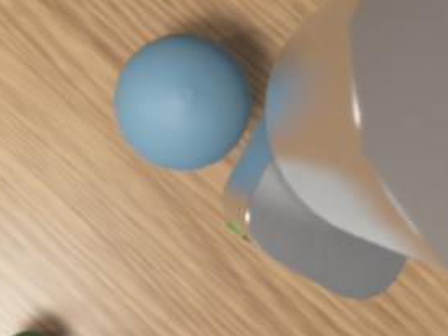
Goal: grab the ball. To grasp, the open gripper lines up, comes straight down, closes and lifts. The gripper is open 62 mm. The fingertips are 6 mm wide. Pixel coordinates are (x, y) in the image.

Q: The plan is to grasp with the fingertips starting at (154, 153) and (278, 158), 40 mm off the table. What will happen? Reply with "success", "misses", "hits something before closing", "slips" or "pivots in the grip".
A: hits something before closing
